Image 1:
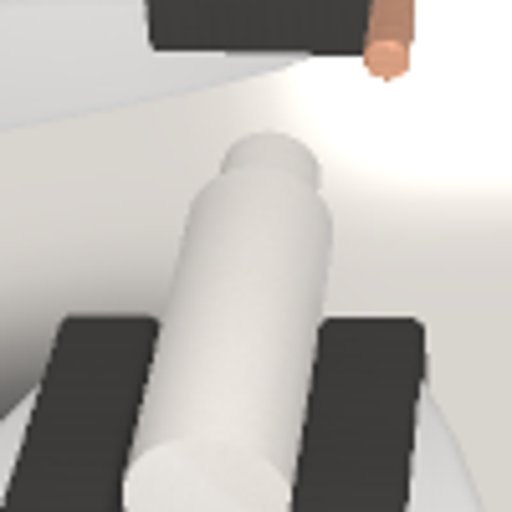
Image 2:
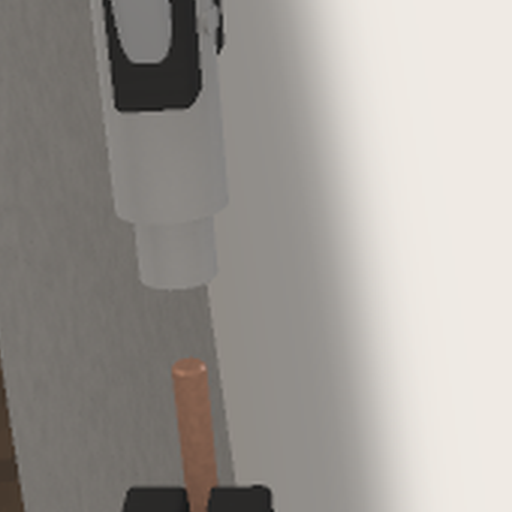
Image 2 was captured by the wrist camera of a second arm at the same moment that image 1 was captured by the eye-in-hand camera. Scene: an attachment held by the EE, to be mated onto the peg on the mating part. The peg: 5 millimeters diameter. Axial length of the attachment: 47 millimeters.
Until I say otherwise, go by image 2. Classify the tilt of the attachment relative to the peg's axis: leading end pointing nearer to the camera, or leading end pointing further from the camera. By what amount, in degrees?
nearer, 1 deg

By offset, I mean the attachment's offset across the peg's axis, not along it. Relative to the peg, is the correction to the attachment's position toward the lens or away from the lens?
Away from the lens

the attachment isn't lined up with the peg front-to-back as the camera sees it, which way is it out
forward, toward the camera
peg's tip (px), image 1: (386, 63)
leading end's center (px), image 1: (271, 171)
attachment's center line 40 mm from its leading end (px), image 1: (219, 441)
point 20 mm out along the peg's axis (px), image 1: (371, 168)
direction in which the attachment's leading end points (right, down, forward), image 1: [0.09, -0.67, 0.74]
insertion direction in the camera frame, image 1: [0.11, -0.67, 0.73]
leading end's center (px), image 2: (179, 276)
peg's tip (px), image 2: (188, 364)
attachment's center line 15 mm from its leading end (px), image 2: (167, 162)
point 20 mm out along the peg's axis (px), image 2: (174, 232)
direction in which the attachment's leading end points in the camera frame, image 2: [0.07, 0.81, 0.59]
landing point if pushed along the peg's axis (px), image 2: (192, 399)
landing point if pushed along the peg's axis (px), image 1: (291, 78)
